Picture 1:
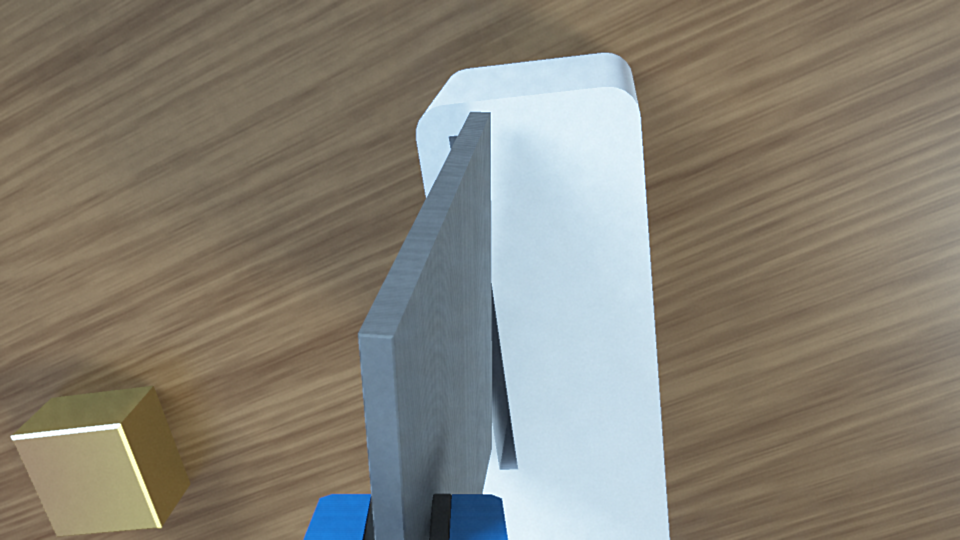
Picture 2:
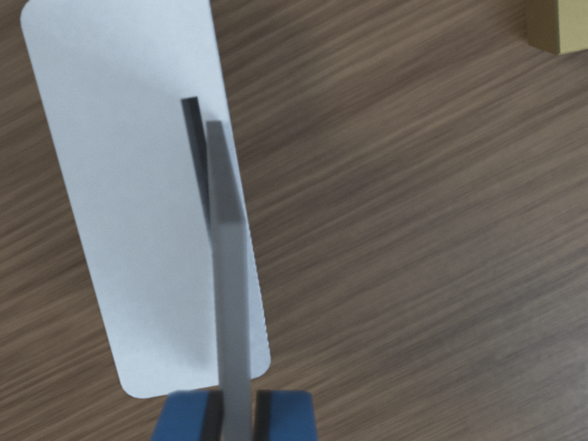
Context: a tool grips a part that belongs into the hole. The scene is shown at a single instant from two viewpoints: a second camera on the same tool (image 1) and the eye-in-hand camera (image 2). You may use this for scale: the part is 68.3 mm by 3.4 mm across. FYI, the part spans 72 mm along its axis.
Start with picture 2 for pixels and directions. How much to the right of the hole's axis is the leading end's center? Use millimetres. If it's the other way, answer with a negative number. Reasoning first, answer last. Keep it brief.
Leading end at (220, 264), hole at (217, 240)
Gap along the axis ≈ 2.4 mm
Pushed straight in, it lands at (219, 260)
Its miss has a component of 2.0 px to the right
Scale that way ≈ 4.25 px/mm
Offset = 2.0 / 4.25 = 0.5 mm
=> 0.5
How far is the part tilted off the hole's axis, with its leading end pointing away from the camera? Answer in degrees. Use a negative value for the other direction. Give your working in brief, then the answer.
Leading end at (220, 264)
50 mm back along its center line: (232, 374)
If it were straight, that would be at (225, 391)
The difference has a component of 16.0 px nearer to the camera
At about 4.97 px/mm, that's 16.0 / 4.97 = 3.2 mm
Its rear end leans asin(3.2 / 50) = 4° that way, so its leading end points further from the camera
=> 4
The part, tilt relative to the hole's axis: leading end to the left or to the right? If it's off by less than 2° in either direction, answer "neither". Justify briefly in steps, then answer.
Leading end at (220, 264)
50 mm back along its center line: (232, 374)
If it were straight, that would be at (225, 391)
The difference has a component of 7.2 px to the right
At about 5.94 px/mm, that's 7.2 / 5.94 = 1.2 mm
Its rear end leans asin(1.2 / 50) = 1° that way, so its leading end points to the left
=> neither
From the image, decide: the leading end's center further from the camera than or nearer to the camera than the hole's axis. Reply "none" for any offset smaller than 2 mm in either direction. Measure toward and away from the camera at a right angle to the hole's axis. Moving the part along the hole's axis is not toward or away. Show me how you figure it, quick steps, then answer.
Picture 2: leading end at (220, 264), hole at (217, 240)
Picture 1: leading end at (482, 295), hole at (486, 315)
Let g be the gap along the axis, d the offset away from picture 2's camera, and s the offset to the right in picture 2
s ≈ 0.5 mm
In picture 2 it looks 5.7 mm out along the axis: 0.4 g + 0.92 d = 5.7
In picture 1 it looks -3.4 mm out along the axis: 0.45 g - 0.87 d + 0.19 s = -3.4
Solving: g = 2.3 mm, d = 5.2 mm
=> further
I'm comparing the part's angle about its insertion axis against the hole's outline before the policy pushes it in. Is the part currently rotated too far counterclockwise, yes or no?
No.
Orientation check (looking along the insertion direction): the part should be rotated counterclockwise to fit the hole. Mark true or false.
True
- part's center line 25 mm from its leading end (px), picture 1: (460, 370)
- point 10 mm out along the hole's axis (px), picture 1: (479, 340)
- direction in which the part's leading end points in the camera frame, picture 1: [0.14, -0.46, 0.88]
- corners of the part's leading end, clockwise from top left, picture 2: (205, 120), (221, 120), (232, 390), (218, 392)
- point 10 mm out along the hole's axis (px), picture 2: (217, 258)
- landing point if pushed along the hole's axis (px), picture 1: (483, 289)
